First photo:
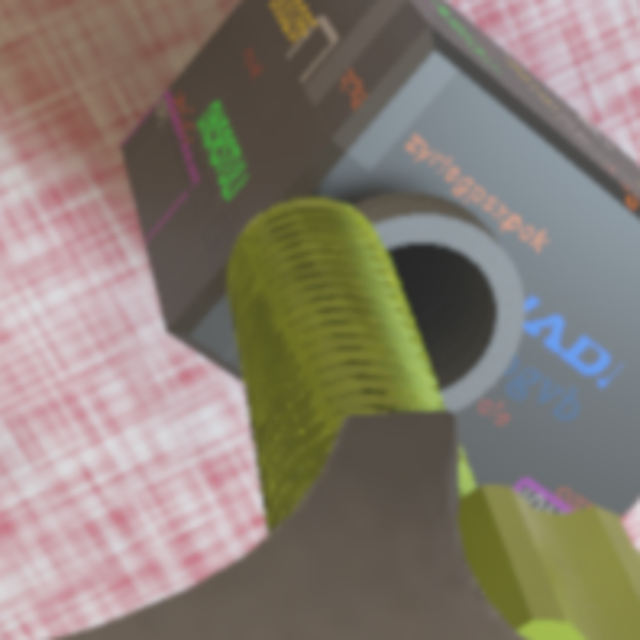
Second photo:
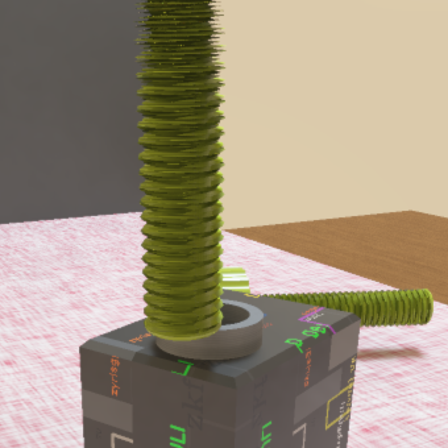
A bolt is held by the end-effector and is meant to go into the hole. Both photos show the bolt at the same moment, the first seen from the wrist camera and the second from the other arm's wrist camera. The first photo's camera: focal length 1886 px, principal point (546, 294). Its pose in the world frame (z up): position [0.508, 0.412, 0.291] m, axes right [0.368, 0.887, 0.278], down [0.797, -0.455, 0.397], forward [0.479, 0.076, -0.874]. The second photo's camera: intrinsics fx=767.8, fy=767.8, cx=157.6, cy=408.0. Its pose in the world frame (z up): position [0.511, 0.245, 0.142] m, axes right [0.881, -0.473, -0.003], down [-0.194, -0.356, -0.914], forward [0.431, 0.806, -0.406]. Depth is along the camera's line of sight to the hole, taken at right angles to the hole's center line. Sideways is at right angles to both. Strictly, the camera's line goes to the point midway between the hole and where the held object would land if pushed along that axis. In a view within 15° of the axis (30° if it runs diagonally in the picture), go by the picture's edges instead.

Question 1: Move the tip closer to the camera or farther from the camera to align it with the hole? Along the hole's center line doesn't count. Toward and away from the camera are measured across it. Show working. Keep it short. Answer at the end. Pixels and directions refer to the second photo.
The second photo: tip at (183, 326), hole at (209, 313)
The first photo: tip at (308, 271), hole at (414, 322)
Let g be the gap along the axis, d the offset away from the second photo's camera, and s the offset to the right in the second photo
s ≈ -6.8 mm
In the second photo it looks -3.4 mm out along the axis: 0.96 g + 0.29 d = -3.4
In the first photo it looks -8.5 mm across the axis (right is positive): 0.85 d - 0.53 s = -8.5
Solving: g = 0.8 mm, d = -14.2 mm
So: farther
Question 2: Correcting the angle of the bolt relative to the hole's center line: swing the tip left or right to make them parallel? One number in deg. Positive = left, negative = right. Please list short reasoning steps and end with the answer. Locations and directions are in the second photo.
Tip at (183, 326)
50 mm back along its center line: (180, 114)
If it were straight, that would be at (185, 113)
The difference has a component of 4.2 px left
At about 4.5 px/mm, that's 4.2 / 4.5 = 0.9 mm
Its tail end leans asin(0.9 / 50) = 1° that way, so its tip points right
So: 1
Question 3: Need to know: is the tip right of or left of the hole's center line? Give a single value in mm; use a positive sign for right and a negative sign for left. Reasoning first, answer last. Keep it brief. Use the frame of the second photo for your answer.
Tip at (183, 326), hole at (209, 313)
Gap along the axis ≈ 0.8 mm
Pushed straight in, it lands at (183, 329)
Its miss has a component of 26.1 px left
Scale that way ≈ 3.86 px/mm
Offset = 26.1 / 3.86 = 6.8 mm
So: -6.8
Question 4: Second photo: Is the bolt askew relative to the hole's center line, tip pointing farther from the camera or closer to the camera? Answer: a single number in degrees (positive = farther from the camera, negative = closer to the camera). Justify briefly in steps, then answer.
If it were straight, the bolt would be seen about 72° from end-on
It's seen about 68° from end-on
Its tail end leans 72 - 68 = 4° closer to the camera, so its tip points farther from the camera
So: 4
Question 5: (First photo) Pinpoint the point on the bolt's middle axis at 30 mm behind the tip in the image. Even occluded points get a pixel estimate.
(335, 374)
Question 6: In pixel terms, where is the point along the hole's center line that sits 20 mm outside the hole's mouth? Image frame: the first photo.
(451, 393)
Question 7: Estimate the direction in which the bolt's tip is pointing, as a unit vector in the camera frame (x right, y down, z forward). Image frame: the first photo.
[-0.21, -0.38, 0.90]
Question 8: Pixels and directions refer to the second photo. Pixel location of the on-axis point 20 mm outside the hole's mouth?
(211, 238)
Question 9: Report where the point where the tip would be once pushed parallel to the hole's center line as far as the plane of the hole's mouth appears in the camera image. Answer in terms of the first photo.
(306, 268)
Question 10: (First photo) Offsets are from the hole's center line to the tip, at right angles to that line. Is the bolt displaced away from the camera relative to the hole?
No
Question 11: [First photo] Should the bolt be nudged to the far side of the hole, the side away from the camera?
Yes
